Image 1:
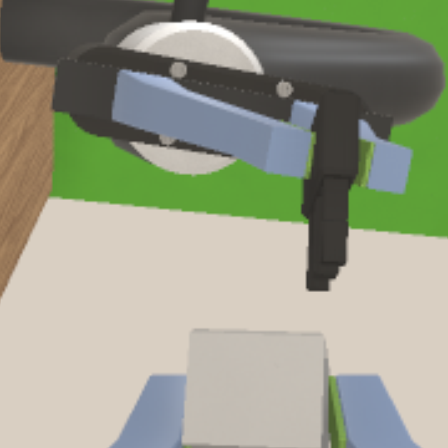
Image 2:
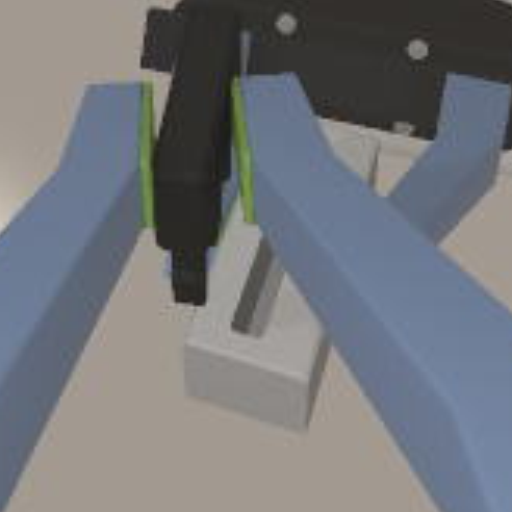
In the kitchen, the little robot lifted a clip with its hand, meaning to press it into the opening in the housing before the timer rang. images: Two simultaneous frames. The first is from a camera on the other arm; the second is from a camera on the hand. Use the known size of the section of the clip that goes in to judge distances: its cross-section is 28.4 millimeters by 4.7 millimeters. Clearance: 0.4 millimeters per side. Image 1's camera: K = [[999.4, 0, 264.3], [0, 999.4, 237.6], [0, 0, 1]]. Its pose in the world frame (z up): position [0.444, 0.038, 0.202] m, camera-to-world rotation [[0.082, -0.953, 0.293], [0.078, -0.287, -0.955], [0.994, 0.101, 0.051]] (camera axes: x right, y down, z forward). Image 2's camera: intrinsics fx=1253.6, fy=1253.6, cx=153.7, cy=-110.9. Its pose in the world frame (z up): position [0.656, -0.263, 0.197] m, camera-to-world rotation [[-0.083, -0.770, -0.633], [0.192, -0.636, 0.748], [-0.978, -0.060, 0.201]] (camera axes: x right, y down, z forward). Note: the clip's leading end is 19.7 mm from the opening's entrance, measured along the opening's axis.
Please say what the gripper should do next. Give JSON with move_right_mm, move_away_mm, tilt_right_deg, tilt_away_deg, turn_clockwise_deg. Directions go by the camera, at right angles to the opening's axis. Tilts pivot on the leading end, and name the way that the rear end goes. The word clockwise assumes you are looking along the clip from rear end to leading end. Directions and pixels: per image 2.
{"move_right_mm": 10.7, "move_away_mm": 8.4, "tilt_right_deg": 0, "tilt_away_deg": -1, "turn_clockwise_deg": 9}

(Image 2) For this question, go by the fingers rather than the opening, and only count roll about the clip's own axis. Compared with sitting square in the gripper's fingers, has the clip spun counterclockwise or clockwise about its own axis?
clockwise
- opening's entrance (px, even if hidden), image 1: (278, 365)
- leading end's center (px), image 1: (325, 277)
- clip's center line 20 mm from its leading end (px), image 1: (328, 181)
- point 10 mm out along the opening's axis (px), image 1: (281, 311)
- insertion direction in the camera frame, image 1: [-0.05, 0.96, -0.29]
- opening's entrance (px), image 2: (271, 258)
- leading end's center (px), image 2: (203, 231)
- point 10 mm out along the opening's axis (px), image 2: (272, 223)
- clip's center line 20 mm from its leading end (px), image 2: (200, 145)
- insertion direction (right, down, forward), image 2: [0.05, 0.77, 0.64]
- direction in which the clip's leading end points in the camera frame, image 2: [0.05, 0.78, 0.62]
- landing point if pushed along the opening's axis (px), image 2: (207, 303)
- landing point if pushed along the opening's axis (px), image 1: (321, 376)

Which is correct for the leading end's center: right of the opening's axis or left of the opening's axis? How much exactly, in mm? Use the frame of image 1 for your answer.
8 mm right

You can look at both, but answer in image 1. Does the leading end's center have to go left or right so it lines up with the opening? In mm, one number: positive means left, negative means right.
8
